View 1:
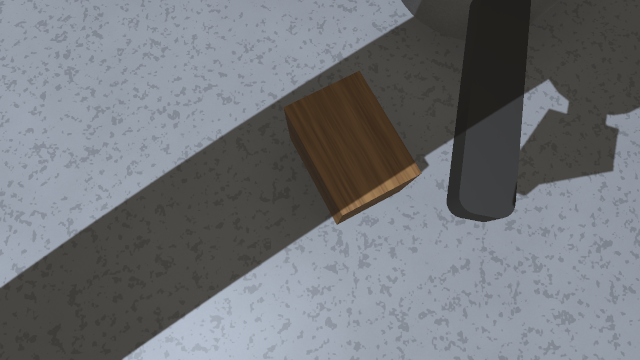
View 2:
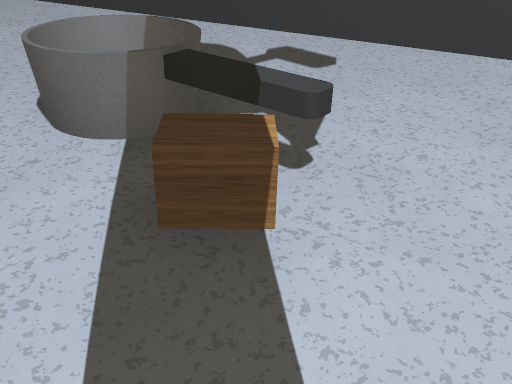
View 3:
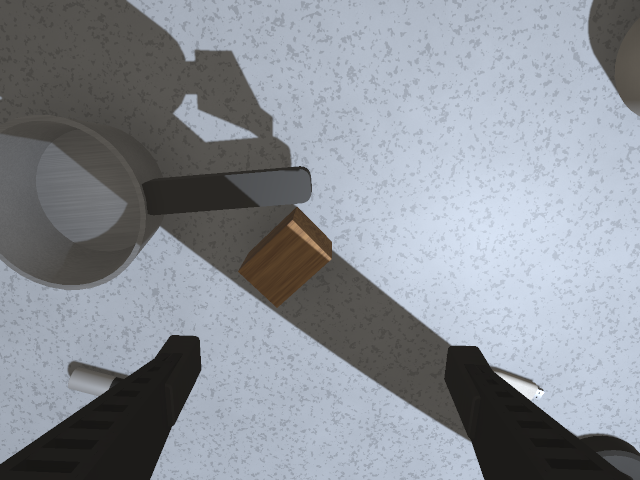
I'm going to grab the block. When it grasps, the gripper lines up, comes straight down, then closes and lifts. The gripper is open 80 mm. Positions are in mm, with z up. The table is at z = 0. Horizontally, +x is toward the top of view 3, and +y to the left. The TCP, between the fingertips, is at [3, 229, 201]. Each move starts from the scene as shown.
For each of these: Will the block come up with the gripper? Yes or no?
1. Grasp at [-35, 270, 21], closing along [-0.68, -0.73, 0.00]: Yes
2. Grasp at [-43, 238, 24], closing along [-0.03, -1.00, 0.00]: No
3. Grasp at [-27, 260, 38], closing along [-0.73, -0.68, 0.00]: Yes
